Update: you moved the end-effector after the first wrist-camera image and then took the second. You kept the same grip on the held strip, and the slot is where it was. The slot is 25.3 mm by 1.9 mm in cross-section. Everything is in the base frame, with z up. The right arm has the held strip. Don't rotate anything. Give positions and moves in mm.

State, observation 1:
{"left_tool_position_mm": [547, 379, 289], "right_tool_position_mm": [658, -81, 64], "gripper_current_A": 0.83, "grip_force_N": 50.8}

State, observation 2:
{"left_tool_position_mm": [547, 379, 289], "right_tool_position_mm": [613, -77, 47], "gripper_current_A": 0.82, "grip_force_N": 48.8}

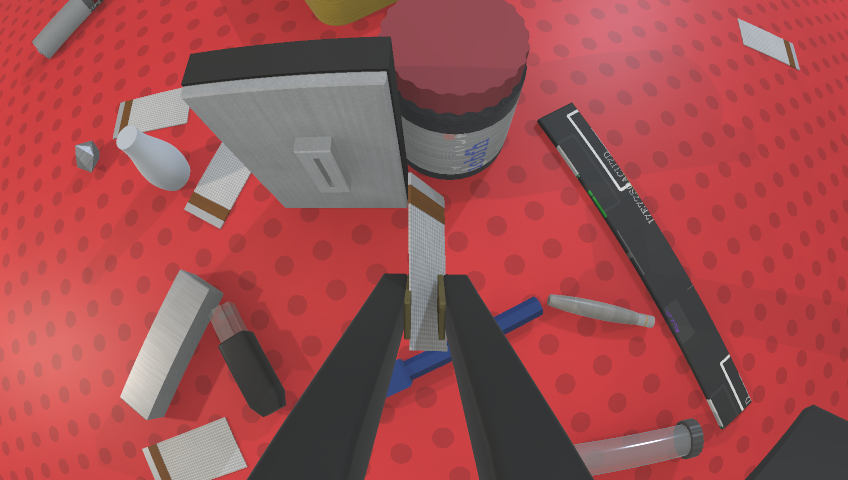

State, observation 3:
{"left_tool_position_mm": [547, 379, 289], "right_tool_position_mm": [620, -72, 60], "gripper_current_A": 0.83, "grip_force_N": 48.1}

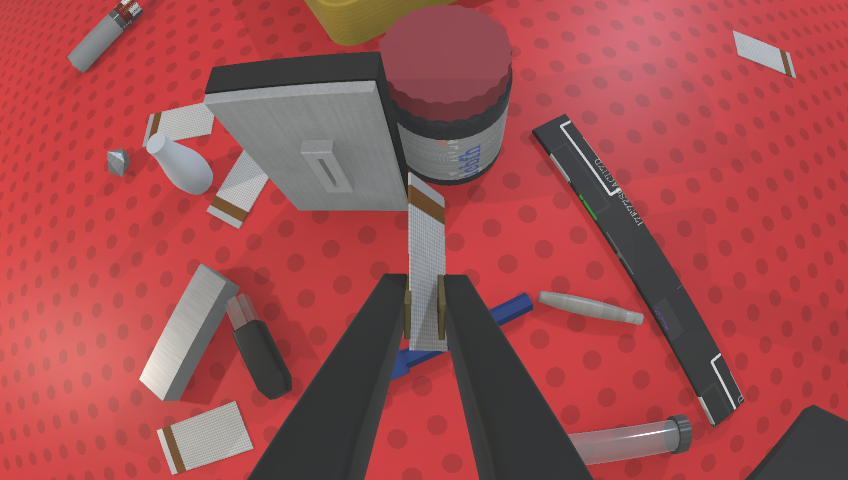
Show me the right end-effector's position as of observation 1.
[658, -81, 64]
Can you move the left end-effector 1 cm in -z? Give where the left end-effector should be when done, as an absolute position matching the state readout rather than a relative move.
[547, 379, 279]
